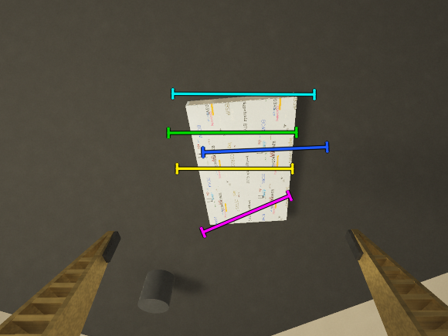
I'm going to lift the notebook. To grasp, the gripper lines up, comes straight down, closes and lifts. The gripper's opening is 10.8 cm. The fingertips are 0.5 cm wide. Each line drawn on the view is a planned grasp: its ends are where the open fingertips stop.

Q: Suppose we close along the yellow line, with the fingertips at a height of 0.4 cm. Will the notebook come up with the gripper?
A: Yes.
